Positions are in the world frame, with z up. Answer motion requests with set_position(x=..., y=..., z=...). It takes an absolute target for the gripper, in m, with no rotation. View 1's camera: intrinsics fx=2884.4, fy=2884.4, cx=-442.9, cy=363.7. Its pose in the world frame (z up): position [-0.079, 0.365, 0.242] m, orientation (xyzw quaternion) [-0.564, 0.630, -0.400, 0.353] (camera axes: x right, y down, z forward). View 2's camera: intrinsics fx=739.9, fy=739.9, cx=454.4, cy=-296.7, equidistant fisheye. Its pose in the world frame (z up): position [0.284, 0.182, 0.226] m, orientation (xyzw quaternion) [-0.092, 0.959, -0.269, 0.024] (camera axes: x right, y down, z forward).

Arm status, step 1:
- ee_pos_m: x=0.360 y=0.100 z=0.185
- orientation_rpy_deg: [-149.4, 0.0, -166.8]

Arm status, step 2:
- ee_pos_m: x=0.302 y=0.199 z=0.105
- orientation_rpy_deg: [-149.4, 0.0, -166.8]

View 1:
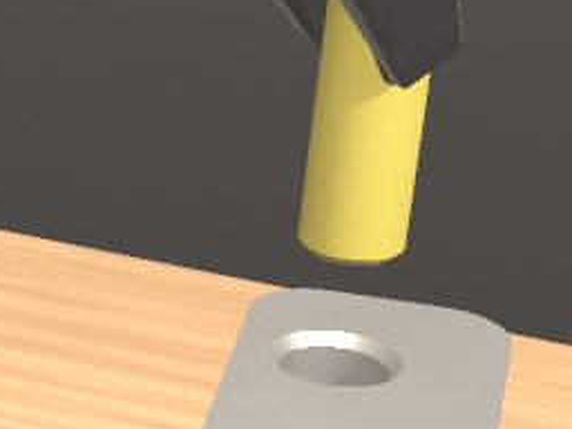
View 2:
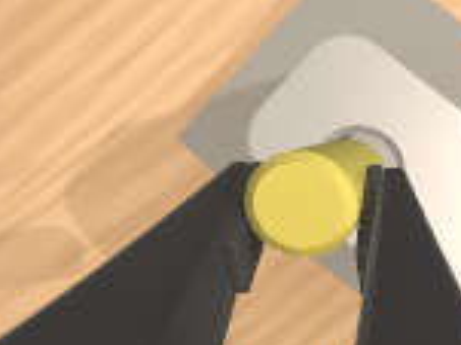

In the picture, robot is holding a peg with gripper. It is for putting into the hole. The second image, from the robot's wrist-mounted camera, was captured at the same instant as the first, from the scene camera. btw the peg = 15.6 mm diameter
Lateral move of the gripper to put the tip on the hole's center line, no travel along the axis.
set_position(x=0.302, y=0.199, z=0.105)
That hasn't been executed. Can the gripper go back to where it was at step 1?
set_position(x=0.360, y=0.100, z=0.185)
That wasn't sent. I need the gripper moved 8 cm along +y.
set_position(x=0.302, y=0.279, z=0.105)
